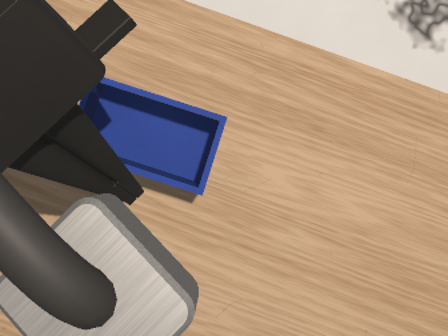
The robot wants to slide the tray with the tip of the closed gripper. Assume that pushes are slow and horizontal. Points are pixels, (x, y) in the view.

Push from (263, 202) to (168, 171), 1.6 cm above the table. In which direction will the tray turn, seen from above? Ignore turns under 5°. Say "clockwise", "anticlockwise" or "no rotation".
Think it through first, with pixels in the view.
In the view, it goes mostly left.
The center of mass is at (148, 133).
The push's line passes below the center of mass.
Pushing left, below the center of mass, turns it clockwise.
Answer: clockwise
